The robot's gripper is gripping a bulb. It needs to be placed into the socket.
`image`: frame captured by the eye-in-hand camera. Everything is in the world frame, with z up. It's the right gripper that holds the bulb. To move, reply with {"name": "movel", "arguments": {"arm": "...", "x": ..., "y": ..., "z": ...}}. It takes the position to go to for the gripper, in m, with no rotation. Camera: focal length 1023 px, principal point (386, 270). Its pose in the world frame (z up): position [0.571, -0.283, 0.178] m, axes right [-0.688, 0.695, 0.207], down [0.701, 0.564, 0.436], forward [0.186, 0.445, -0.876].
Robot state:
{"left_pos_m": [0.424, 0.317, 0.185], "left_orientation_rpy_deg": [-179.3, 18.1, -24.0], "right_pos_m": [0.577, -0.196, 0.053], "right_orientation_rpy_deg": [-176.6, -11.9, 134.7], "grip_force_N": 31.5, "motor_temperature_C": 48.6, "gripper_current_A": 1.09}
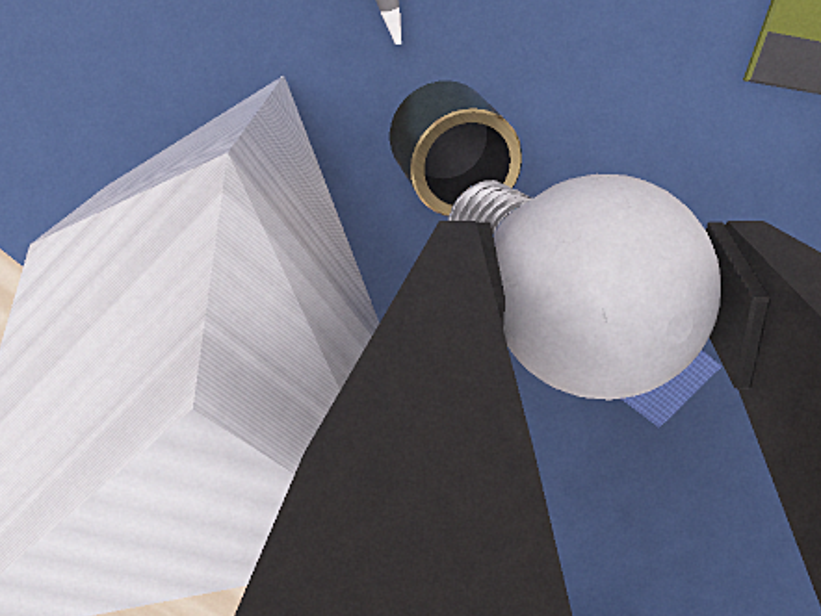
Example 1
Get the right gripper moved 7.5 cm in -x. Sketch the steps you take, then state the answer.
Now at [0.577, -0.196, 0.053]
Move by [-0.075, 0.000, 0.000]
x: 0.577 - 0.075 = 0.502
y: -0.196 + 0.000 = -0.196
z: 0.053 + 0.000 = 0.053
Final answer: {"name": "movel", "arguments": {"arm": "right", "x": 0.502, "y": -0.196, "z": 0.053}}
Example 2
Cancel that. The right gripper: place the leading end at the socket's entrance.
{"name": "movel", "arguments": {"arm": "right", "x": 0.573, "y": -0.200, "z": 0.042}}
